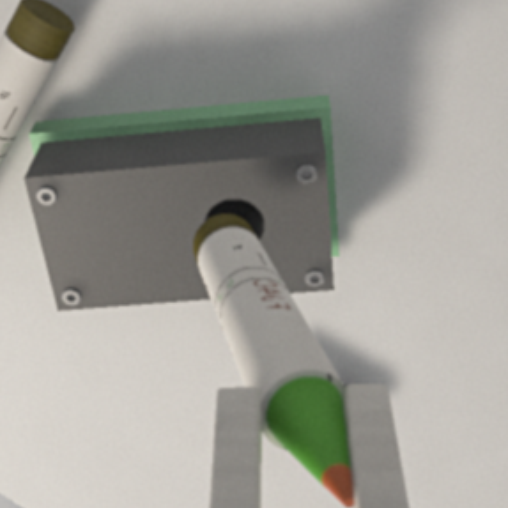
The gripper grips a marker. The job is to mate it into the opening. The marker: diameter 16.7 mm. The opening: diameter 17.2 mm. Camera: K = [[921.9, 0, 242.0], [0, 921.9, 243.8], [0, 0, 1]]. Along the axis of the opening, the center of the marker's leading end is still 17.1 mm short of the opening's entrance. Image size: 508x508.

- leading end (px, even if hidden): [223, 242]
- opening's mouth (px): [234, 225]
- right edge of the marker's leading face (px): [250, 242]
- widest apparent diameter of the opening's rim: 61 px
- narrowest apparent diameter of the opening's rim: 52 px
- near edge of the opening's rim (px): [236, 198]
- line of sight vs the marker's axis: 23°
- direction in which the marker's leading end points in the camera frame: [-0.19, -0.35, 0.92]
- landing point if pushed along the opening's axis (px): [225, 211]
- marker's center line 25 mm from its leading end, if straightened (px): [219, 296]
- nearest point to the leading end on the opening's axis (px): [232, 257]
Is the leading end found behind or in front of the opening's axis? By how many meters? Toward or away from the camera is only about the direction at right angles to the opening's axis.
0.0044 m in front
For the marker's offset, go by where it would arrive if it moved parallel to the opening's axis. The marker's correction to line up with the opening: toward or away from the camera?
Away
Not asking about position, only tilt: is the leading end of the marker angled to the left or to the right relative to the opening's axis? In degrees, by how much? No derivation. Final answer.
11° left
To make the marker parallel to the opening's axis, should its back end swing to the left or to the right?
left
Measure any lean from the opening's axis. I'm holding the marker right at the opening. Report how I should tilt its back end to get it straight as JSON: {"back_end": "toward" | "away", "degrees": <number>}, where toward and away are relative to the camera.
{"back_end": "away", "degrees": 12}
